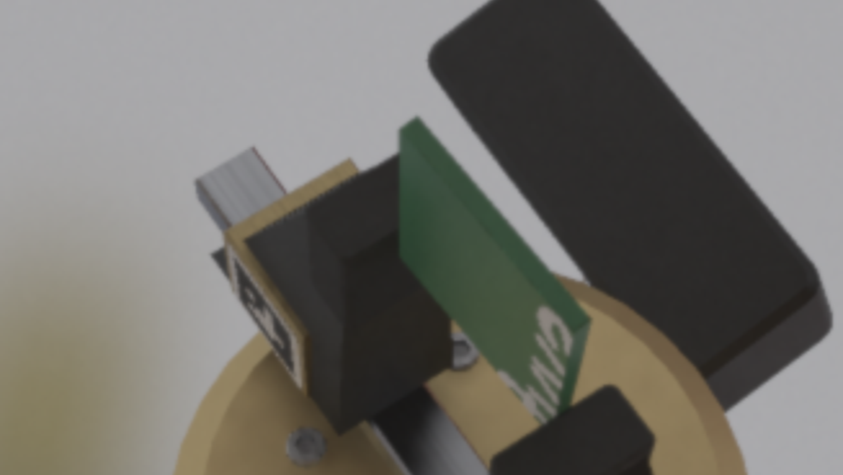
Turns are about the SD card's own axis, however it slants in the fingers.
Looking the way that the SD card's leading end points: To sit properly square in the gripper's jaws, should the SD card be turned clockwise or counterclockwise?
Counterclockwise
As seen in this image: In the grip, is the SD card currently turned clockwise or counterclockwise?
Counterclockwise
